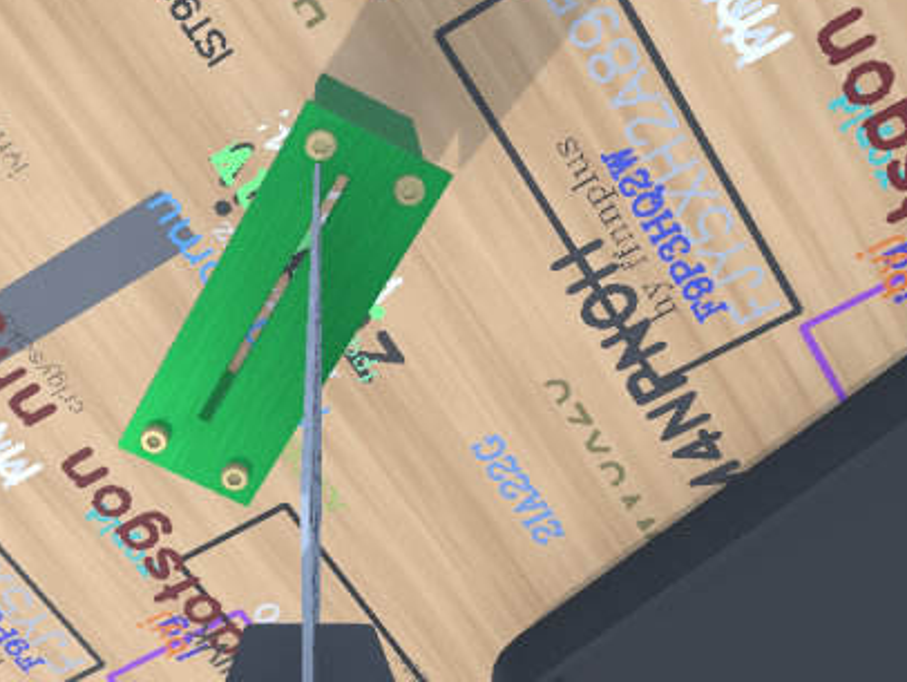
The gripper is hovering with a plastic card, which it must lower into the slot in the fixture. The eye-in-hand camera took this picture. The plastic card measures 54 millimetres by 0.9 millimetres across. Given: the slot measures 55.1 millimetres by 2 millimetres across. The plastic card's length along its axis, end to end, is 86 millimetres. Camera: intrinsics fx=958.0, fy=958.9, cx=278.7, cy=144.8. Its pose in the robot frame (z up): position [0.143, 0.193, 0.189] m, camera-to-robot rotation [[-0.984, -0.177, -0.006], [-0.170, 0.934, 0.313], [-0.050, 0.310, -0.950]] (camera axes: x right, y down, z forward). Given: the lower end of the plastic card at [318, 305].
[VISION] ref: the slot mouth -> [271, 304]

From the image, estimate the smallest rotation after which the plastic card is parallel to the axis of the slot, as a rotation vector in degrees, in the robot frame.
[0, 0, 0]
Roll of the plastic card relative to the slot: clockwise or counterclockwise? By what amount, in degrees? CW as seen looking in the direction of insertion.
counterclockwise, 29°
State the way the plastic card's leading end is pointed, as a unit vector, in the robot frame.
[0.00, 0.00, -1.00]
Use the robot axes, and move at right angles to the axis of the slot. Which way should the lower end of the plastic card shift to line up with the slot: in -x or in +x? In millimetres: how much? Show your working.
Move right ≈ -8.5 mm, along [-0.99, -0.11, 0.00]
Move away from the camera ≈ 0.5 mm, along [-0.11, 0.99, 0.00]
x: -8.5 × -0.99 + 0.5 × -0.11 = 8.4 mm
So: +x, 8.4 mm
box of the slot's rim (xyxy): [200, 176, 349, 420]
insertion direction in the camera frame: [0.05, -0.31, 0.95]
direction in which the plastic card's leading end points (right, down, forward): [0.05, -0.31, 0.95]
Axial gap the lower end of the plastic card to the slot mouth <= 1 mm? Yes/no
yes
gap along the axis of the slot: 0.1 mm
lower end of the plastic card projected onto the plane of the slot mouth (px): [318, 305]
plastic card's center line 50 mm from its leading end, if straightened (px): [314, 487]
